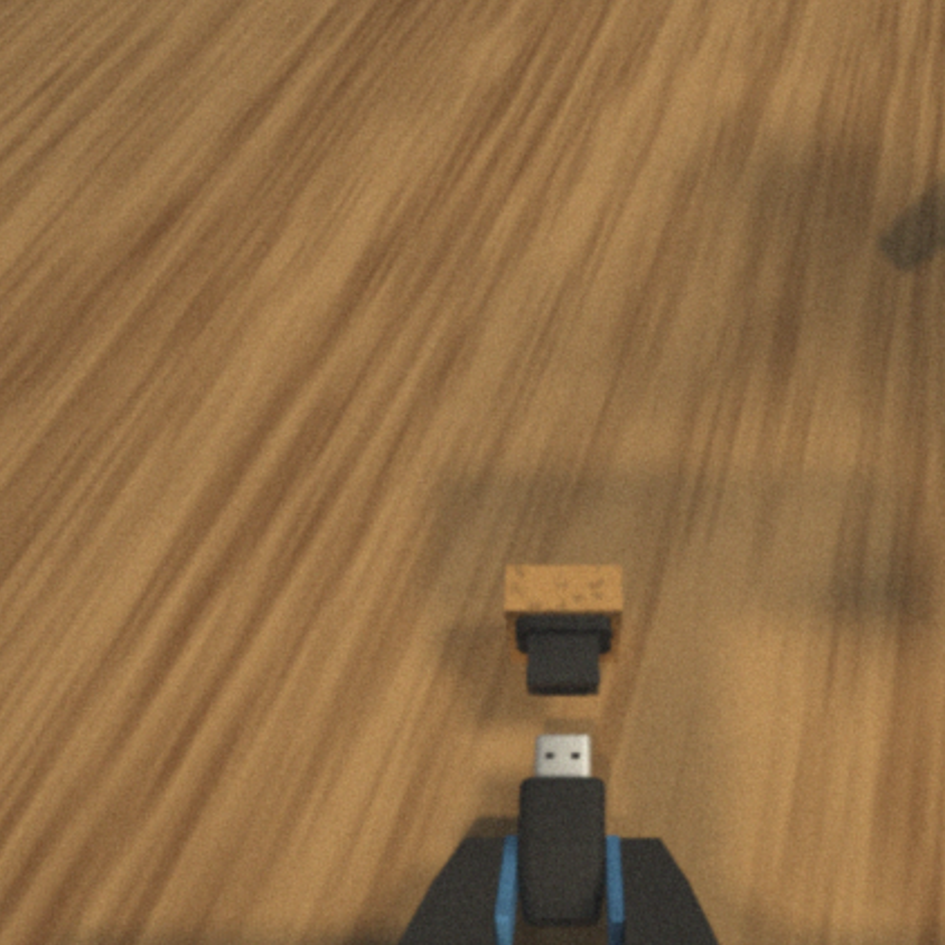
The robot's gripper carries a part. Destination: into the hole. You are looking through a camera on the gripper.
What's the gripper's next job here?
It's lined up and straight, so push it straight in.
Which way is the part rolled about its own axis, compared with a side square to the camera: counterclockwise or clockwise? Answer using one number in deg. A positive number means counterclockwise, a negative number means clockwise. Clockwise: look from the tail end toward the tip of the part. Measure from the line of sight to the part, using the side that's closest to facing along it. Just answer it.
1
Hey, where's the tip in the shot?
[562, 737]
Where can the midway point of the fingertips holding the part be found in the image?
[562, 854]
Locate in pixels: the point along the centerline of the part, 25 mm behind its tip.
[561, 917]
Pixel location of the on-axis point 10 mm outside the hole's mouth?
[562, 752]
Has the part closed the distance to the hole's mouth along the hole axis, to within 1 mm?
No
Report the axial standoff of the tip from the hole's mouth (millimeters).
7.6 mm
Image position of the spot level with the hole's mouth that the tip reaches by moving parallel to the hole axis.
[563, 689]
